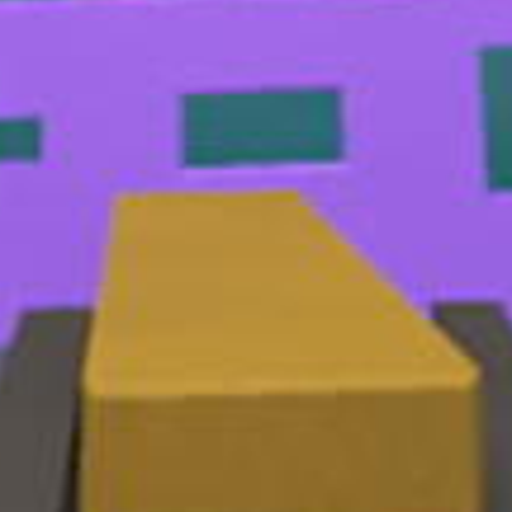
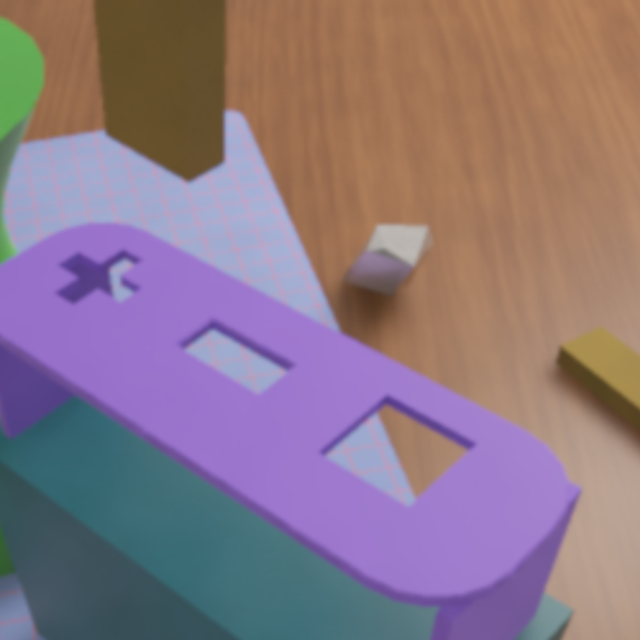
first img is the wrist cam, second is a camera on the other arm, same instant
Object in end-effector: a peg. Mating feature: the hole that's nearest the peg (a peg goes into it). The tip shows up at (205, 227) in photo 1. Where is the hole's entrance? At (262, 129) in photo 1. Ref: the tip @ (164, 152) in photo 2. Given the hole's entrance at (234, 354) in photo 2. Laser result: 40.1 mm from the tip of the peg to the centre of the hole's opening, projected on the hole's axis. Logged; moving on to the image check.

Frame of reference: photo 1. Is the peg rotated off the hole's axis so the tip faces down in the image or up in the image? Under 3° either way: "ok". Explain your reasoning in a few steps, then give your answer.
Tip at (205, 227)
50 mm back along its center line: (228, 293)
If it were straight, that would be at (199, 313)
The difference has a component of 18.9 px up in the image
At about 13.19 px/mm, that's 18.9 / 13.19 = 1.4 mm
Its rear end leans asin(1.4 / 50) = 2° that way, so its tip points down in the image
Answer: ok
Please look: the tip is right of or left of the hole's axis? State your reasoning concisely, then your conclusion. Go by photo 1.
Tip at (205, 227), hole at (262, 129)
Gap along the axis ≈ 40.1 mm
Pushed straight in, it lands at (208, 185)
Its miss has a component of 53.8 px left
Scale that way ≈ 7.68 px/mm
Offset = 53.8 / 7.68 = 7.0 mm
Answer: Left
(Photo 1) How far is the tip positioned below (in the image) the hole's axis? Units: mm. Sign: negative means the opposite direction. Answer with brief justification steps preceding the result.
Tip at (205, 227), hole at (262, 129)
Gap along the axis ≈ 40.1 mm
Pushed straight in, it lands at (208, 185)
Its miss has a component of 55.0 px down in the image
Scale that way ≈ 7.88 px/mm
Offset = 55.0 / 7.88 = 7.0 mm
Answer: 7.0
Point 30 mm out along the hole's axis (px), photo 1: (268, 151)
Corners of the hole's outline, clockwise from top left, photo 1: (180, 95), (342, 88), (345, 164), (182, 172)
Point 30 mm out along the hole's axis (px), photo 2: (229, 209)
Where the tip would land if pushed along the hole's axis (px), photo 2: (182, 355)
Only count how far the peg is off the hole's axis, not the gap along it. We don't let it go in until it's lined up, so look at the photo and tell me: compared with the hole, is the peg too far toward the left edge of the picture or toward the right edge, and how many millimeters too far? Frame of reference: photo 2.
Toward the left edge, 9.9 mm
